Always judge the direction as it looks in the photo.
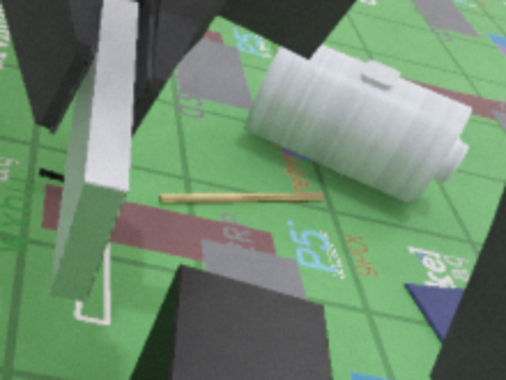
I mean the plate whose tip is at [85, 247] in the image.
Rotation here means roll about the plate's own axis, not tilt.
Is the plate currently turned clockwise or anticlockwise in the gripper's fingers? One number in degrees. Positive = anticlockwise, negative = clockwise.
11
